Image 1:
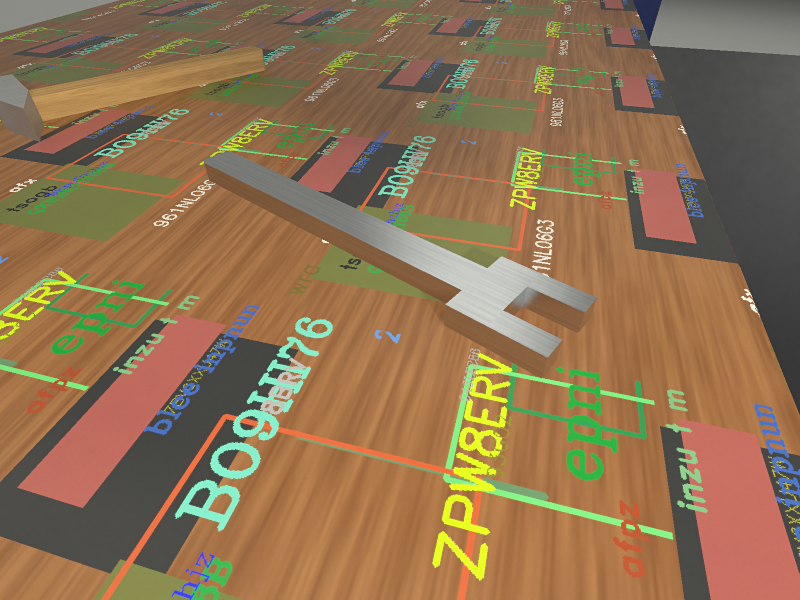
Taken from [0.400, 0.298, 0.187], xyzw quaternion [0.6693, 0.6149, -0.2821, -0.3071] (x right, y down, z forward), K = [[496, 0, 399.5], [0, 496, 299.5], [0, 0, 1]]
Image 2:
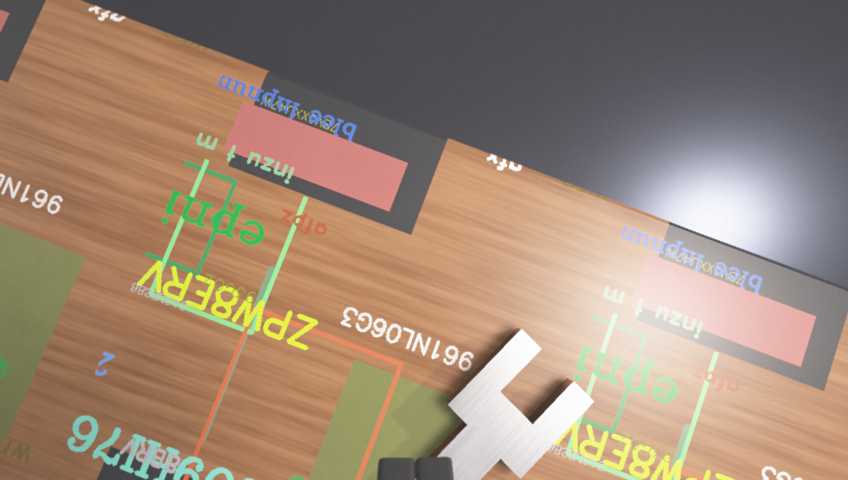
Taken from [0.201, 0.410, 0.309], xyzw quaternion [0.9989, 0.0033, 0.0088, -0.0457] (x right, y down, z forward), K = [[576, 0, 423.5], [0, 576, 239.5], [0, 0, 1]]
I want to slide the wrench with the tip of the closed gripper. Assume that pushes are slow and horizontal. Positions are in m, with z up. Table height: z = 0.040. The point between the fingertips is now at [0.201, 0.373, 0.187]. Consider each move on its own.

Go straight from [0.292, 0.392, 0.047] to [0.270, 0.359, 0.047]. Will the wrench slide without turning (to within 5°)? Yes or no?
Yes

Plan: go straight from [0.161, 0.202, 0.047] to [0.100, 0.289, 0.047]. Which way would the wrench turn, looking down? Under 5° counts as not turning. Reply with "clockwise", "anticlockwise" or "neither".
clockwise

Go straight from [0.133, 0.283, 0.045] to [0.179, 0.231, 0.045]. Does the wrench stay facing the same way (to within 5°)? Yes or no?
No

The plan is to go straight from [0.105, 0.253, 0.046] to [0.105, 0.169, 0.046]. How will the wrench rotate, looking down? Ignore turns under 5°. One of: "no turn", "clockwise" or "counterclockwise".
counterclockwise

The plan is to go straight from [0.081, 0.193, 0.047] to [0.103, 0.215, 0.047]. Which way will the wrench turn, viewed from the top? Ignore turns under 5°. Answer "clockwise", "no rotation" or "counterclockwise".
no rotation

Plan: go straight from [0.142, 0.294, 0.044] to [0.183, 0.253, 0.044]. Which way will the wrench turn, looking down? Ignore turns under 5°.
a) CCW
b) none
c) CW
a

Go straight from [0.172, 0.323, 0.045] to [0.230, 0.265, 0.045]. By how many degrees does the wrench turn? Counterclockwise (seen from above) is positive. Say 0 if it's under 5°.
-29

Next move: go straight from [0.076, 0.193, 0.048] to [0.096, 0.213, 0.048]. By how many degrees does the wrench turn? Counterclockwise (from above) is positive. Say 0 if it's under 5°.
0

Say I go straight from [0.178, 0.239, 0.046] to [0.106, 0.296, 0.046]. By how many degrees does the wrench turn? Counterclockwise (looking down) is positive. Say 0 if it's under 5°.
-30

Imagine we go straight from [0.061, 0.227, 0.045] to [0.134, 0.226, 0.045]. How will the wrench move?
It slides, and turns counterclockwise by about 15° (seen from above).
